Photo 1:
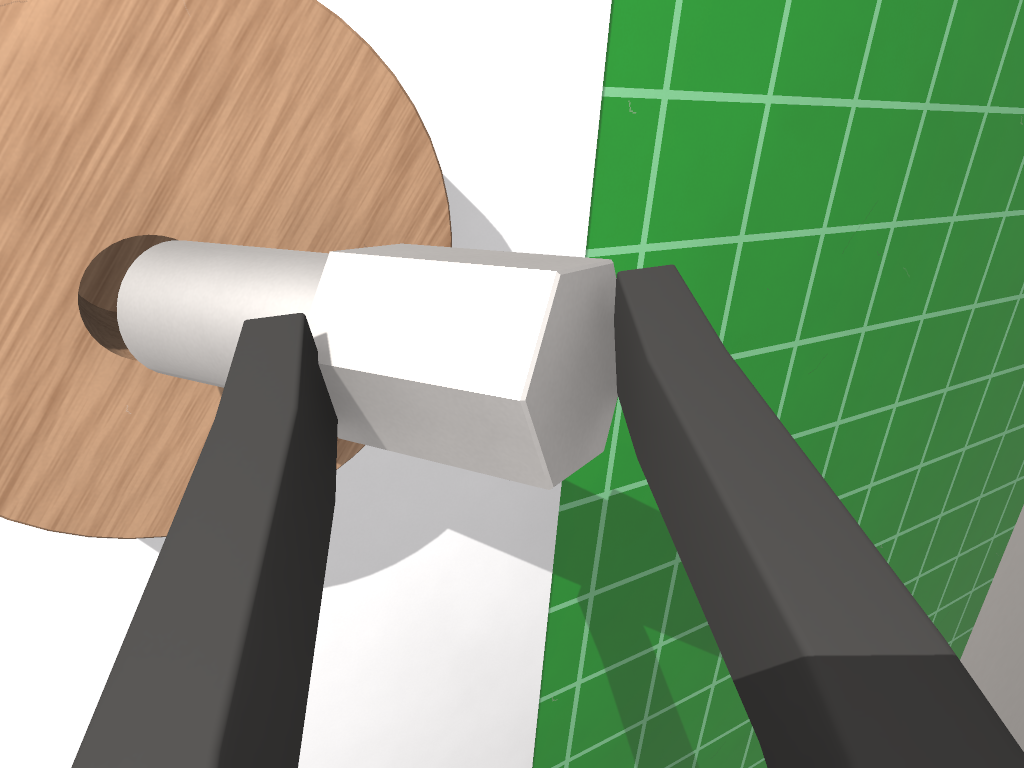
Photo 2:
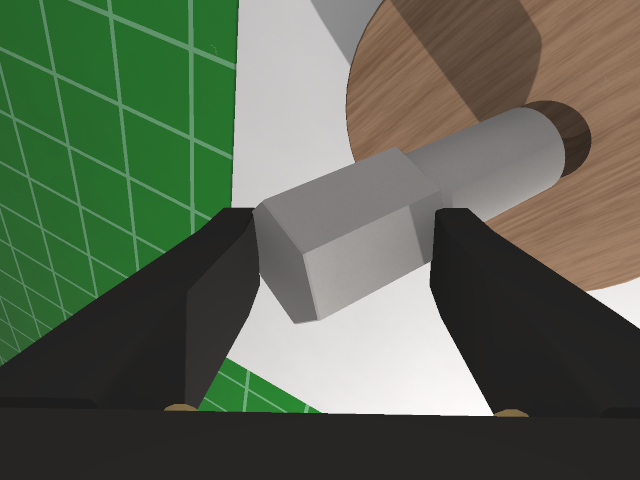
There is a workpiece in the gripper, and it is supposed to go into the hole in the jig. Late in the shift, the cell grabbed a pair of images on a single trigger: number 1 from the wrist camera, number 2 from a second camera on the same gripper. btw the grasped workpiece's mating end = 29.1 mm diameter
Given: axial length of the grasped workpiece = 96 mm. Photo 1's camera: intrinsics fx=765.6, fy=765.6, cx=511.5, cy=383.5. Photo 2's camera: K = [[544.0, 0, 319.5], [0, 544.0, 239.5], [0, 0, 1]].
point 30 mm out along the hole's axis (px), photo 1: (182, 346)
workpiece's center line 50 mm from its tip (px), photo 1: (357, 336)
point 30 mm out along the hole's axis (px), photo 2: (524, 182)
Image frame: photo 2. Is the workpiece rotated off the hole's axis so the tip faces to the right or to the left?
right
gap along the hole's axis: 9.5 mm
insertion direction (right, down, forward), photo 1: [-0.54, -0.38, 0.75]
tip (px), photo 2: (526, 150)
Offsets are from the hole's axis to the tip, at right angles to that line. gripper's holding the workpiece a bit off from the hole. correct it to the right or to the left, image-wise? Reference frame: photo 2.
to the right
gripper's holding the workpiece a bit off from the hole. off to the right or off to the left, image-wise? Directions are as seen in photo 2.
to the left
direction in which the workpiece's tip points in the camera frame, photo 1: [-0.86, -0.15, 0.49]
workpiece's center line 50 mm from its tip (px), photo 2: (412, 203)
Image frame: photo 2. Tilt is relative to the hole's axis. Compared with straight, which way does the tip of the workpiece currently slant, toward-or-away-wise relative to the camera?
Toward the camera
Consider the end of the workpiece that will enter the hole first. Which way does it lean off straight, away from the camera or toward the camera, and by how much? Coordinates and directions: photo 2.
Toward the camera, 8.2°
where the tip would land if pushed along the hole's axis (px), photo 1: (171, 295)
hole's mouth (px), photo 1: (153, 300)
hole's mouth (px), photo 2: (544, 141)
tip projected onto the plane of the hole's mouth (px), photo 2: (532, 138)
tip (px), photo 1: (180, 308)
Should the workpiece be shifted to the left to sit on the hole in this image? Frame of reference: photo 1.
Yes
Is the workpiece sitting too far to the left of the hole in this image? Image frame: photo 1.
No
